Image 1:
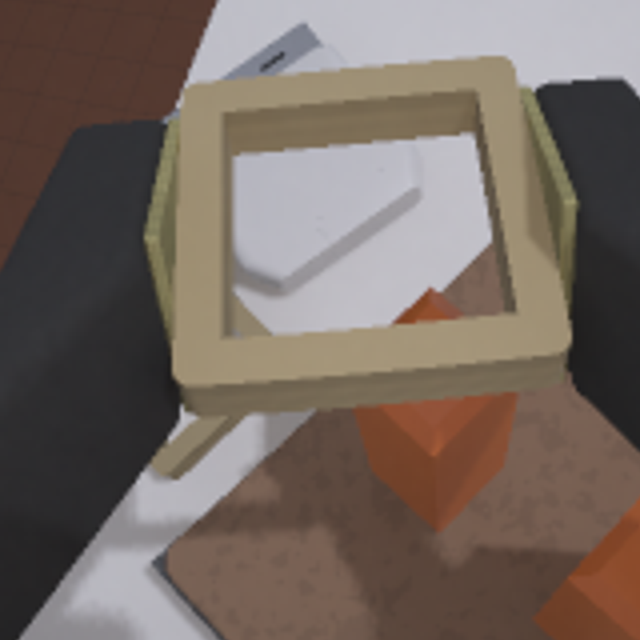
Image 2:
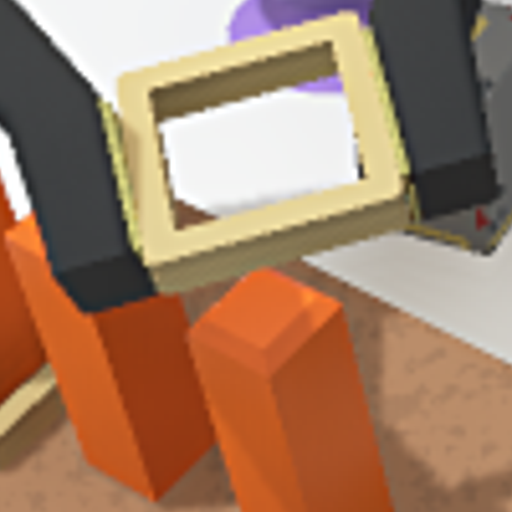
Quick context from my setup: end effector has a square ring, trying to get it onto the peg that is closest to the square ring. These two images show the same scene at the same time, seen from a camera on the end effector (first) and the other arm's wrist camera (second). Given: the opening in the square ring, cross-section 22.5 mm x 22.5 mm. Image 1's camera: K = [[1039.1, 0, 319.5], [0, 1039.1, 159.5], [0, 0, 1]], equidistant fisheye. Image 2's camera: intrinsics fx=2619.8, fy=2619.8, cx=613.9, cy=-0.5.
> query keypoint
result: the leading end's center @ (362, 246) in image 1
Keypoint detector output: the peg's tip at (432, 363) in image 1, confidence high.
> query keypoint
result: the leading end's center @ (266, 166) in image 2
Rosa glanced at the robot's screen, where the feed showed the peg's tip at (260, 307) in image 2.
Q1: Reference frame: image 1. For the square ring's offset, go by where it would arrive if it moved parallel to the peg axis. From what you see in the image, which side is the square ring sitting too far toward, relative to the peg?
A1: The left

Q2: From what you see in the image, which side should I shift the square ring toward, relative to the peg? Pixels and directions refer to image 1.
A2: The right

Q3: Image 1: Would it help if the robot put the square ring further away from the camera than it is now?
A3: No

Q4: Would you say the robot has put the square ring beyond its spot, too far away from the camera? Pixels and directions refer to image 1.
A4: Yes

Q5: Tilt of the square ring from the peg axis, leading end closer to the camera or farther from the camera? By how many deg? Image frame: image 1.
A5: closer, 6°

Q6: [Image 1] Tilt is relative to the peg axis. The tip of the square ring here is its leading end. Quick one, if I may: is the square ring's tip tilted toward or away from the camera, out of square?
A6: Toward
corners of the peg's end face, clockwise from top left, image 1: (365, 364), (430, 302), (498, 361), (433, 427)
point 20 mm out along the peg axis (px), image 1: (427, 289)
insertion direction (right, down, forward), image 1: [0.12, 0.51, 0.85]
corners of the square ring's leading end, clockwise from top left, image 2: (126, 109), (365, 43), (414, 228), (159, 299)
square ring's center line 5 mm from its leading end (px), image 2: (257, 140)
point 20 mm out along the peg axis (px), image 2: (229, 195)
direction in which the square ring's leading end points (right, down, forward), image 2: [0.12, 0.67, 0.73]
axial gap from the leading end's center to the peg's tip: 25.3 mm
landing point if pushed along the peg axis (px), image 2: (304, 310)
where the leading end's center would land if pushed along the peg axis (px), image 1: (381, 348)

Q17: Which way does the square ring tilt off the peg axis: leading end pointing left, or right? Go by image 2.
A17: right
